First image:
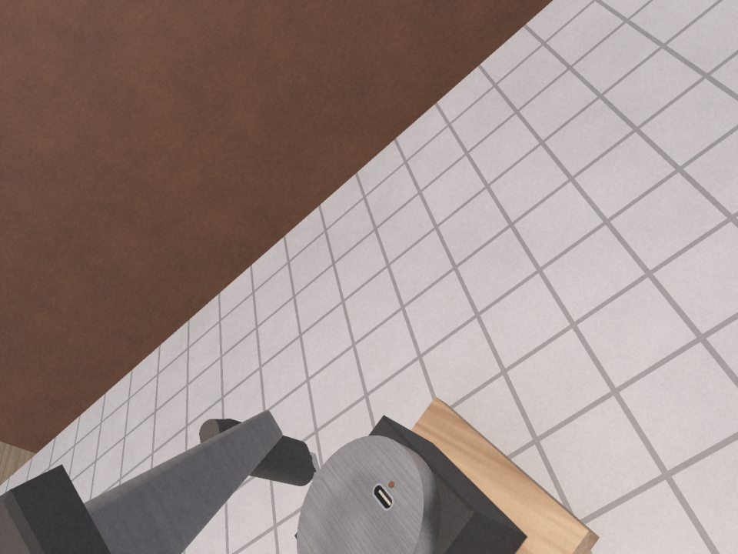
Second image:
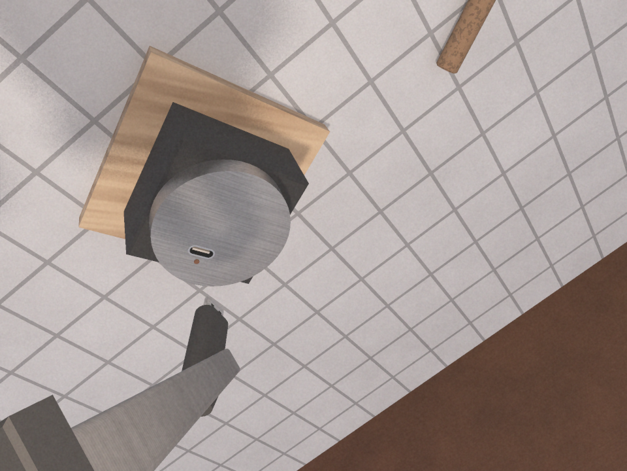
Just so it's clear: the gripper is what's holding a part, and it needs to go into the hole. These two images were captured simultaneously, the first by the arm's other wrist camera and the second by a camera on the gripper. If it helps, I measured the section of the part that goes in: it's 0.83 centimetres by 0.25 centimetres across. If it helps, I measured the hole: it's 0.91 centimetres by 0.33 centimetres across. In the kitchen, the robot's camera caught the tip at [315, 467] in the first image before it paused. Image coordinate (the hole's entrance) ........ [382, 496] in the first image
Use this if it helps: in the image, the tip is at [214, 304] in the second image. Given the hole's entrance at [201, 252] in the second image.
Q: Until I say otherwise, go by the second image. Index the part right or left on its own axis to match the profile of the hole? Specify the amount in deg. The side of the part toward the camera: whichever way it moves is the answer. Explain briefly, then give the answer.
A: Across its tip, its midline runs from [206, 296] to [222, 312]
Matched to the hole, that would run from [202, 300] to [225, 309]
So it's rolled about 25° right
Answer: left, 25°
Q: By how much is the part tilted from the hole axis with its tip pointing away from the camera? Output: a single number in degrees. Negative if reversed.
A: 9
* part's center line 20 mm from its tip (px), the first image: [272, 455]
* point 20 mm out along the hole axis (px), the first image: [338, 476]
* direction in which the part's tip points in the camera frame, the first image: [0.48, 0.38, 0.79]
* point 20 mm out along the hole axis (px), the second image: [209, 287]
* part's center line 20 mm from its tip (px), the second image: [207, 345]
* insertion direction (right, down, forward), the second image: [-0.30, -0.57, 0.76]
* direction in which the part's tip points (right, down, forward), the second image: [-0.05, -0.49, 0.87]
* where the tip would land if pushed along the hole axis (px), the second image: [201, 251]
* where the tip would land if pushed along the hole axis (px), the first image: [382, 497]
